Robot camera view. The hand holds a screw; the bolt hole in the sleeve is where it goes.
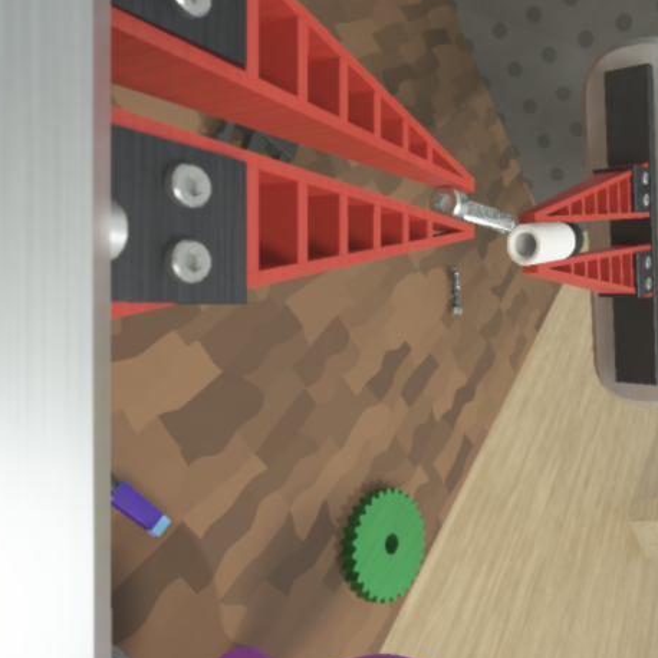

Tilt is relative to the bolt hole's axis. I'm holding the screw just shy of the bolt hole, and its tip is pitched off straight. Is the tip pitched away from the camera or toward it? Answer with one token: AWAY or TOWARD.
AWAY

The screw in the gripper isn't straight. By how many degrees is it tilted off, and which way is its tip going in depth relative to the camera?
7°, tip away from the camera

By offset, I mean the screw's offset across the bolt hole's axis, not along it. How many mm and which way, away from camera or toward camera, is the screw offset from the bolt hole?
4.3 mm away from the camera.

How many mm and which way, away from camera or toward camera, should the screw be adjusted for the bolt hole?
4.3 mm toward the camera.

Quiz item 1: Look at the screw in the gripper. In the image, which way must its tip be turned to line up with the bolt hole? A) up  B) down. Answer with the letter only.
A

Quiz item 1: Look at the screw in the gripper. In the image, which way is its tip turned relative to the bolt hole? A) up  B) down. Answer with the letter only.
B

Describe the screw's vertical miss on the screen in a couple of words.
Too far up

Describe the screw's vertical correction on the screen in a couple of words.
Move it down
